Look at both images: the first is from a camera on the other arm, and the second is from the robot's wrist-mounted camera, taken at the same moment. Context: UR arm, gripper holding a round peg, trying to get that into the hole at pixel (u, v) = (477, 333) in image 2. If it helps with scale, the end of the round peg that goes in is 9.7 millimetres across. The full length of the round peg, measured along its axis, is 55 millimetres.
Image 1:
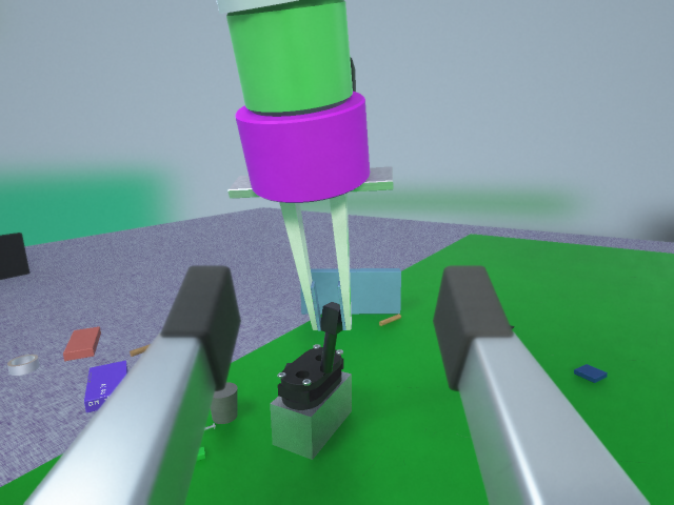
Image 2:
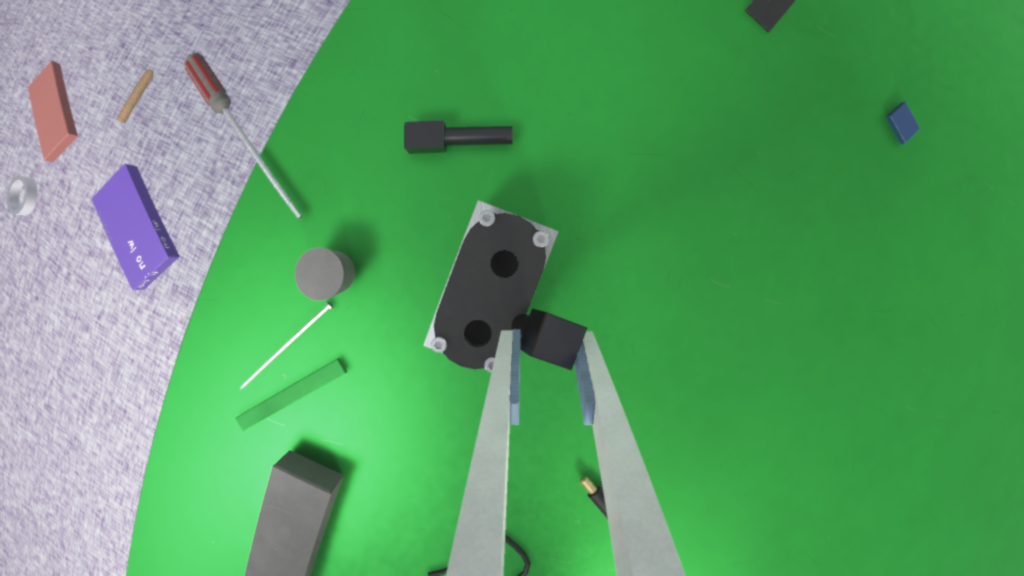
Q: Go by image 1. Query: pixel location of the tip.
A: [325, 370]

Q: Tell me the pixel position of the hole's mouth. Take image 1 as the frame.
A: [302, 374]

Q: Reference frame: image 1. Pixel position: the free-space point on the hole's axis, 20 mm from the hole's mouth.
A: [301, 351]

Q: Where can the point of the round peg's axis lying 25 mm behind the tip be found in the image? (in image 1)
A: [330, 341]

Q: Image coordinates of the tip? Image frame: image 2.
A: [523, 325]

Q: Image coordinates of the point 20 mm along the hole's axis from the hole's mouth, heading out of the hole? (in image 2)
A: [475, 341]

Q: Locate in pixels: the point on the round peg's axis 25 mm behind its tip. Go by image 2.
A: [537, 332]

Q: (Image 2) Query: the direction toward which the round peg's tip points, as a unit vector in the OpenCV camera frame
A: [-0.19, -0.03, 0.98]

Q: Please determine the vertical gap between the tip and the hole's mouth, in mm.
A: 2.7

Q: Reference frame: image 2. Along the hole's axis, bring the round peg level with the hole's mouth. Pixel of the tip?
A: [522, 325]

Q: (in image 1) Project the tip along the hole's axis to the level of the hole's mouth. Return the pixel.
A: [326, 373]

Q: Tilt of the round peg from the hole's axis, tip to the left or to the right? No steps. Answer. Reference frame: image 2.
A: Left

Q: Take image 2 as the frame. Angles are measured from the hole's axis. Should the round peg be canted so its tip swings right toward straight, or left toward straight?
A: Right

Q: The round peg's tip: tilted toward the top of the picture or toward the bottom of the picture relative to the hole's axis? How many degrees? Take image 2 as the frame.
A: 2.3° down

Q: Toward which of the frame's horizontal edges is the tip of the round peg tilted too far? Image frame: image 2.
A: Toward the bottom edge

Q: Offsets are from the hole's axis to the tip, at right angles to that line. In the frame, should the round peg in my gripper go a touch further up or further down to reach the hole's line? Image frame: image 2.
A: down

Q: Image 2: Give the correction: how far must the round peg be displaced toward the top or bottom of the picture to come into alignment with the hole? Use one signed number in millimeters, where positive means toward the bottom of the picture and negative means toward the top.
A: +3.4 mm
